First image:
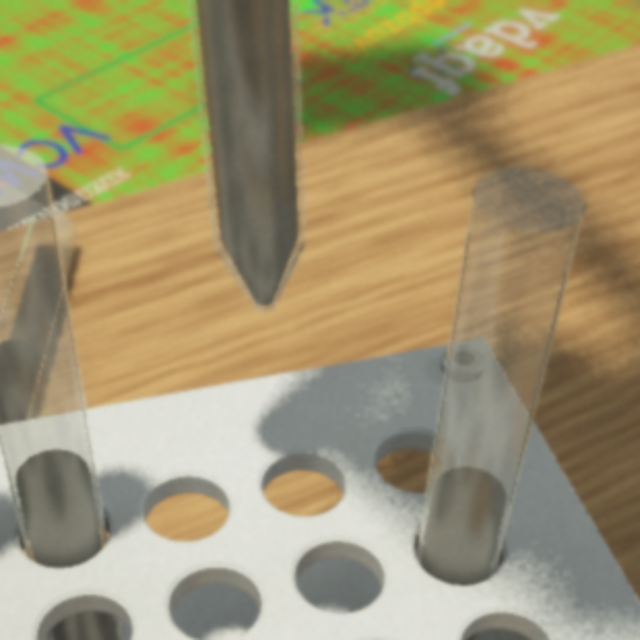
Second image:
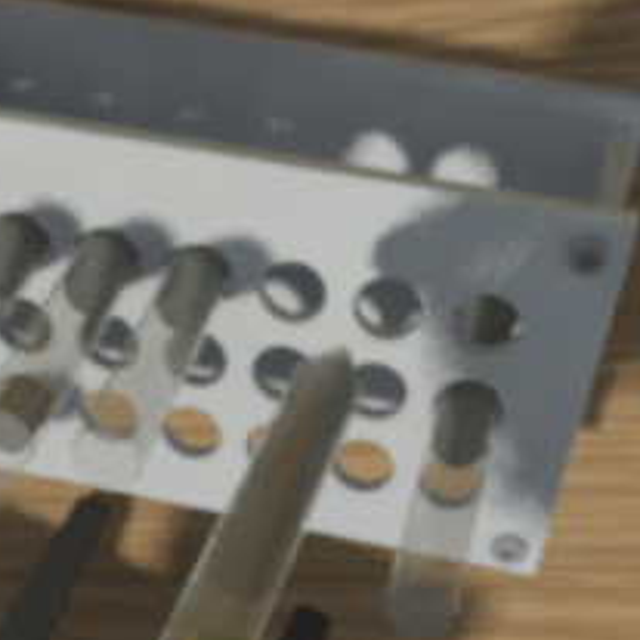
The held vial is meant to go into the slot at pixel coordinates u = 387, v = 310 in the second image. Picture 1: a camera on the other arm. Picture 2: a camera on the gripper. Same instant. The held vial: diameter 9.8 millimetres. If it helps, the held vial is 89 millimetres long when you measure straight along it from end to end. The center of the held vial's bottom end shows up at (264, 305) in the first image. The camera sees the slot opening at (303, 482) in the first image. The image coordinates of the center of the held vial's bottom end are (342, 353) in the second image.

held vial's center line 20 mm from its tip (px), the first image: (253, 147)
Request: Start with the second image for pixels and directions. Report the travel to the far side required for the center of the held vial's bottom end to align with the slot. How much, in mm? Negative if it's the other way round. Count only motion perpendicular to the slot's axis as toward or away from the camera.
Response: 6
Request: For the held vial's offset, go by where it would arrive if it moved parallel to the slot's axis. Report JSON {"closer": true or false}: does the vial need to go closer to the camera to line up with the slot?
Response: {"closer": false}
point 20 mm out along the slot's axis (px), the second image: (363, 383)
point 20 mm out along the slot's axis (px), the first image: (308, 362)
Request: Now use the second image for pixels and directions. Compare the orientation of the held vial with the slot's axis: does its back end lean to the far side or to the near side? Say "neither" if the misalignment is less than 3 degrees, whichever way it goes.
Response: neither
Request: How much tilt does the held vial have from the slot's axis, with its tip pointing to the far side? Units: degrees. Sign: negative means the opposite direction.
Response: 1
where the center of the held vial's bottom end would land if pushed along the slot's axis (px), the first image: (264, 450)
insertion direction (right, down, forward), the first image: [-0.03, 0.66, 0.75]
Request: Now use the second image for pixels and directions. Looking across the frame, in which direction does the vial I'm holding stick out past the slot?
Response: To the left.
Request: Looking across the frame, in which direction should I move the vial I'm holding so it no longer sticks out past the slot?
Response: To the right.
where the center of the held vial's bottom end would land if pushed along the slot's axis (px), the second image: (372, 268)
